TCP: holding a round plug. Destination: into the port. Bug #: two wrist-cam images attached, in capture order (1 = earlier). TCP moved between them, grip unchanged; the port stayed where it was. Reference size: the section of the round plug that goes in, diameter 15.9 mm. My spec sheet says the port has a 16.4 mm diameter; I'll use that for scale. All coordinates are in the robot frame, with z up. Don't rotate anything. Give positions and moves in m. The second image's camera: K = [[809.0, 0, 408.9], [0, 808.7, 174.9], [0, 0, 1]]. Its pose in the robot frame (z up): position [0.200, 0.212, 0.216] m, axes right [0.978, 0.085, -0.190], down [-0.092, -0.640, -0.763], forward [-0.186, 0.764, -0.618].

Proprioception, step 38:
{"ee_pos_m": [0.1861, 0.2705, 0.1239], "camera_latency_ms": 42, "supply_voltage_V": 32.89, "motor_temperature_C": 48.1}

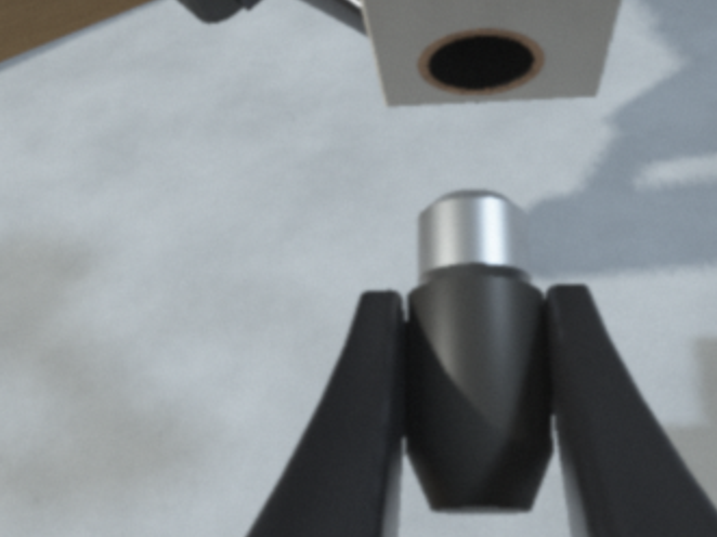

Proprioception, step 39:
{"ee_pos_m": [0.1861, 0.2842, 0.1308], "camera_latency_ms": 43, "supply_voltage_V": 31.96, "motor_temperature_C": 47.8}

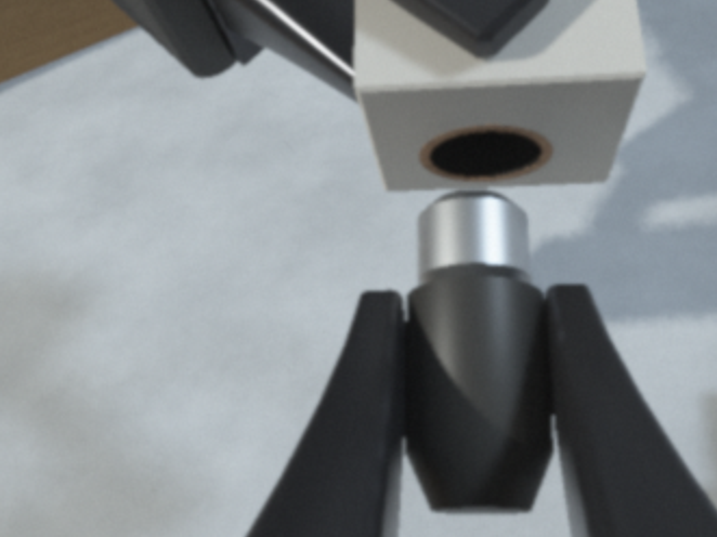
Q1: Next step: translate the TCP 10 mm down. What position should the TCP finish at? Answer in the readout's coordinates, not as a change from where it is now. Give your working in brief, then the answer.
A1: Now at [0.1861, 0.2842, 0.1308]
Move by [0.0000, 0.0000, -0.0100]
x: 0.1861 + 0.0000 = 0.1861
y: 0.2842 + 0.0000 = 0.2842
z: 0.1308 - 0.0100 = 0.1208
=> [0.1861, 0.2842, 0.1208]
